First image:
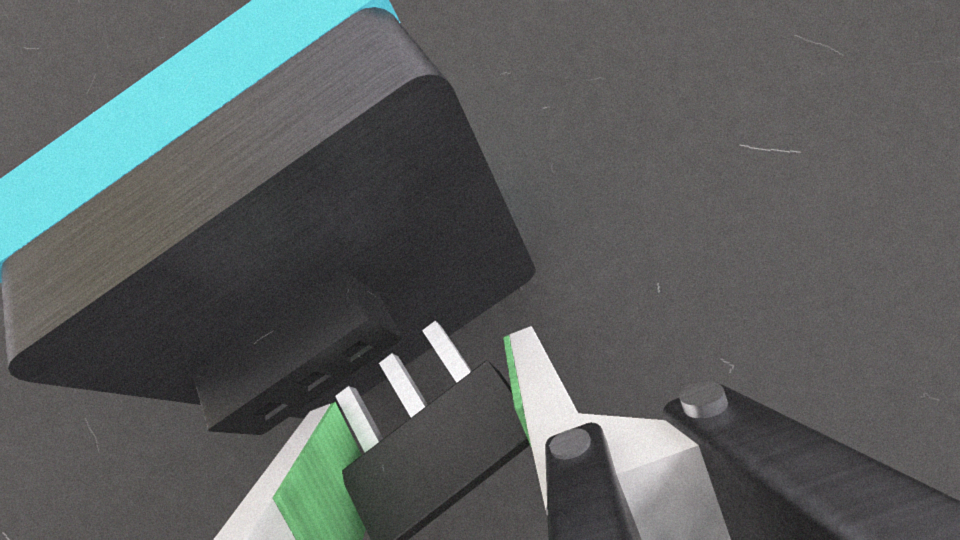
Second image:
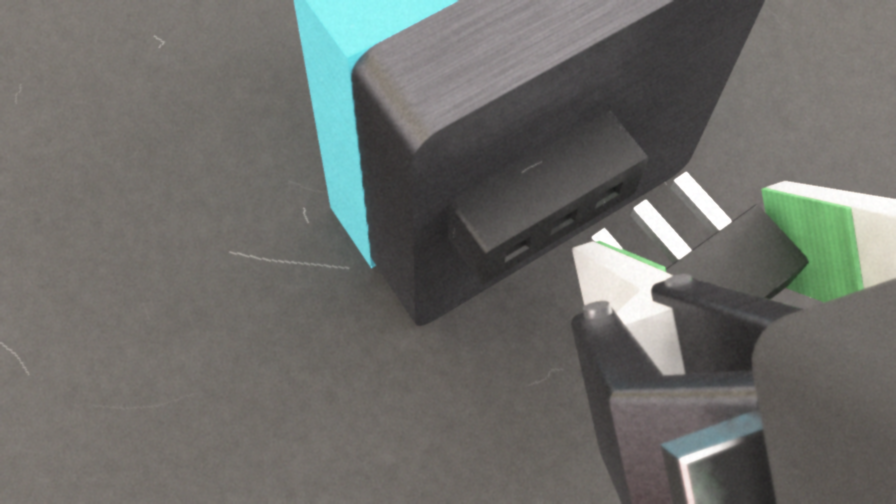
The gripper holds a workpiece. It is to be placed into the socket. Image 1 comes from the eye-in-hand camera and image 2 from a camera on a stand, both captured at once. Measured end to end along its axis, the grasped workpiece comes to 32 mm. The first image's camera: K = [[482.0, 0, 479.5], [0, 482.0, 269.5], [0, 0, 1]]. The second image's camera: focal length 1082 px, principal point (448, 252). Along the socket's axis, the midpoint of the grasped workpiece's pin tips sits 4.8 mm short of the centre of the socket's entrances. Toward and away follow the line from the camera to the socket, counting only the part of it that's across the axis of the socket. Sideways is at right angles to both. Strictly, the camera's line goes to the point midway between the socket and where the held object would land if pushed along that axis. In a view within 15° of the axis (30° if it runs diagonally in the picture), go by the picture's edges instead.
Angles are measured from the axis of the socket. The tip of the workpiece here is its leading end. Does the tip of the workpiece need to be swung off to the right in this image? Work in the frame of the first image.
Yes.
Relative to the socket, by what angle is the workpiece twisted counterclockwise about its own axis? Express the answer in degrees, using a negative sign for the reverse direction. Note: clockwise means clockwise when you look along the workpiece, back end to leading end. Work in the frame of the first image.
-2
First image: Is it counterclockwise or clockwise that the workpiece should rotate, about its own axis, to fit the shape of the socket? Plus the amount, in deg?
counterclockwise, 2°
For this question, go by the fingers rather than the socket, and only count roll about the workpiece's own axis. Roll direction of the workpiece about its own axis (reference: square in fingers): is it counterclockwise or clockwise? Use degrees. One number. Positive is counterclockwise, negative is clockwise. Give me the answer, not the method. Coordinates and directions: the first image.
1
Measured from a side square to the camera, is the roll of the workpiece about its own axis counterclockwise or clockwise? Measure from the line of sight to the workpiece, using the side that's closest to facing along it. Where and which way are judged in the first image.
counterclockwise
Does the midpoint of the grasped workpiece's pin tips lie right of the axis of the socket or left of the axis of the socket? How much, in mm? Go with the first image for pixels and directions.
right, 17.1 mm
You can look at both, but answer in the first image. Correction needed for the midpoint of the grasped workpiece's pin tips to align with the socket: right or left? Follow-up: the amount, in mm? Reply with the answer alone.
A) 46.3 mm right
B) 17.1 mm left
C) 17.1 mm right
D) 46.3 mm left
B
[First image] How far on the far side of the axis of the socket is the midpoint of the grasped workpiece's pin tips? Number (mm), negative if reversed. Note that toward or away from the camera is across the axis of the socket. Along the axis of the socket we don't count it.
-3.1
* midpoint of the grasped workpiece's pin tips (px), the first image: (388, 359)
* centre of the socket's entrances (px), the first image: (311, 381)
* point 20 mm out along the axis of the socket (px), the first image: (344, 463)
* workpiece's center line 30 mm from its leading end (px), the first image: (460, 478)
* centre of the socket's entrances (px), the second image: (564, 221)
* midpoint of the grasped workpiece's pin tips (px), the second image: (638, 207)
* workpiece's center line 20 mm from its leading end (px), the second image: (698, 276)
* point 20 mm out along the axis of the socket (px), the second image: (620, 294)
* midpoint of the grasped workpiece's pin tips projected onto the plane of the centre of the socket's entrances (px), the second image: (624, 191)
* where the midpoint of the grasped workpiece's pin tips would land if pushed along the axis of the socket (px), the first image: (380, 342)
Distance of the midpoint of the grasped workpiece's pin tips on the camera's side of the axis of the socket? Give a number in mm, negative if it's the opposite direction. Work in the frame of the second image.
-9.7
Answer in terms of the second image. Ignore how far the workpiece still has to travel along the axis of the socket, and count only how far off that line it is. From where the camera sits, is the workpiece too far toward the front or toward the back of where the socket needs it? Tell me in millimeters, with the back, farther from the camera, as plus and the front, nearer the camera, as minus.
+9.7 mm
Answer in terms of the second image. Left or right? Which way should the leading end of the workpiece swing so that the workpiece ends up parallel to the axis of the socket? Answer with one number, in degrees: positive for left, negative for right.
-3
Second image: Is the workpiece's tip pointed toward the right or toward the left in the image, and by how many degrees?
Toward the left, 3°
